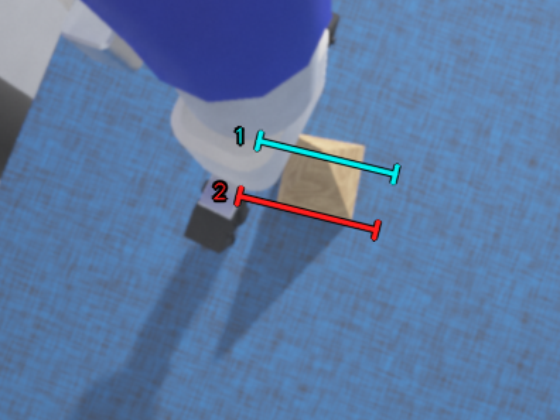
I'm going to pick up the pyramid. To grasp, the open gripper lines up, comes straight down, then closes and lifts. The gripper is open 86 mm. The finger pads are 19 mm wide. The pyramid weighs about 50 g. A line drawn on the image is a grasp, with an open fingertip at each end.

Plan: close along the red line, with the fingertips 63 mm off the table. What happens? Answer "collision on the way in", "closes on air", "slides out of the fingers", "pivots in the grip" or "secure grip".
closes on air
